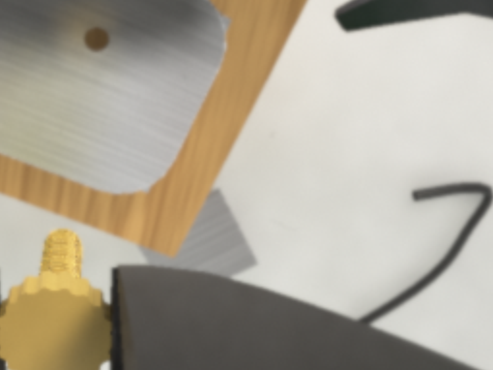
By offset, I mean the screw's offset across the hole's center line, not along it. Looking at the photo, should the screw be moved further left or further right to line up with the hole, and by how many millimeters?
Further right, 5.3 mm

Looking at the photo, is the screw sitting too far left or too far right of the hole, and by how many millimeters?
Too far left, 5.3 mm

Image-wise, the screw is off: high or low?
Low

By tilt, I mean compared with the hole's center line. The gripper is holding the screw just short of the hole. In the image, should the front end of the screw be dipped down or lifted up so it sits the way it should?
up

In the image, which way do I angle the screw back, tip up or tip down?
Tip up
